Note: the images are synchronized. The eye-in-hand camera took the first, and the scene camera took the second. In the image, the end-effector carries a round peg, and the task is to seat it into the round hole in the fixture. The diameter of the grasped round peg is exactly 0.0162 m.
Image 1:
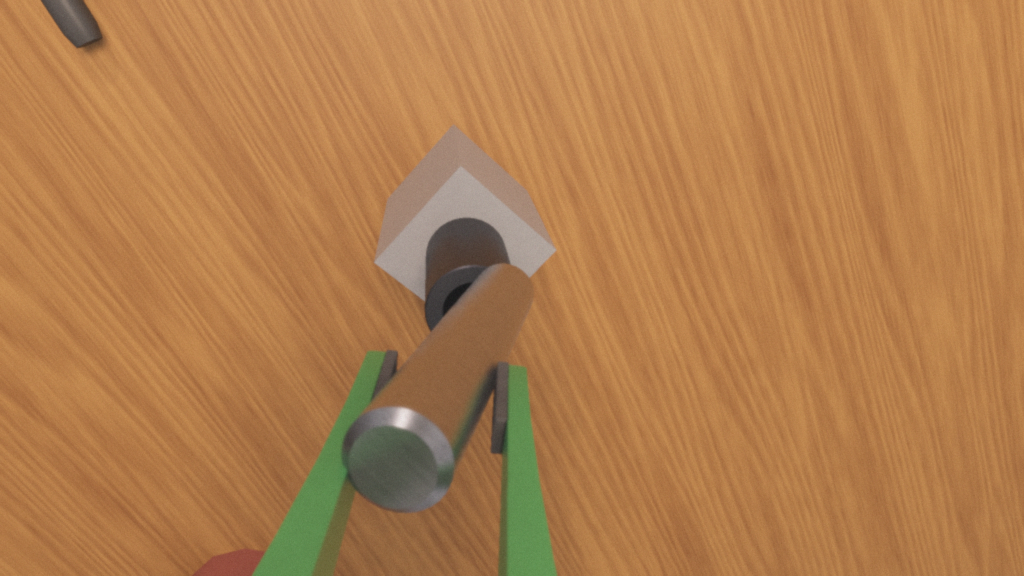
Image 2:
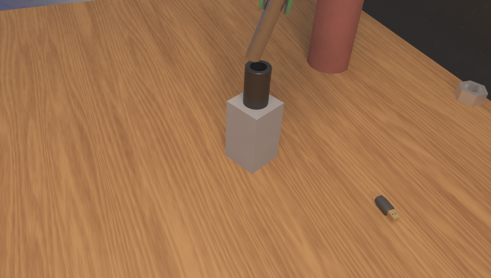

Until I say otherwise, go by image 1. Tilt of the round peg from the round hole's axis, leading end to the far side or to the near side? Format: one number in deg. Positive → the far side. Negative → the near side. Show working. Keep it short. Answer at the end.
Leading end at (505, 291)
50 mm back along its center line: (464, 354)
If it were straight, that would be at (530, 389)
The difference has a component of 40.7 px to the near side
At about 4.31 px/mm, that's 40.7 / 4.31 = 9.4 mm
Its tail end leans asin(9.4 / 50) = 11° that way, so its leading end points to the far side
Final answer: 11

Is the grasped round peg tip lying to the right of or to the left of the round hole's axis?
right

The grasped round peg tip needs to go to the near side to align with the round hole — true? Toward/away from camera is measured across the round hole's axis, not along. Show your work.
Image 1: leading end at (505, 291), round hole at (473, 311)
Image 2: leading end at (252, 58), round hole at (258, 66)
Let g be the gap along the axis, d the offset away from image 1's camera, and s the offset to the right in image 1
s ≈ 9.8 mm
In image 1 it looks -4.1 mm out along the axis: 0.43 g + 0.9 d - 0.05 s = -4.1
In image 2 it looks 8.1 mm out along the axis: 0.86 g + 0.5 d - 0.11 s = 8.1
Solving: g = 18.0 mm, d = -12.6 mm
Final answer: no

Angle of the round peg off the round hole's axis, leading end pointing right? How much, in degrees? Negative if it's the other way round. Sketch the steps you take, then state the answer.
Leading end at (505, 291)
50 mm back along its center line: (464, 354)
If it were straight, that would be at (530, 389)
The difference has a component of 57.5 px left
At about 4.99 px/mm, that's 57.5 / 4.99 = 11.5 mm
Its tail end leans asin(11.5 / 50) = 13° that way, so its leading end points right
Final answer: 13
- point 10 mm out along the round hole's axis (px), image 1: (475, 325)
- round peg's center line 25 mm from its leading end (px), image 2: (260, 39)
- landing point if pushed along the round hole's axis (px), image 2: (251, 73)
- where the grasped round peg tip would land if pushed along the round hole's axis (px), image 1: (499, 267)
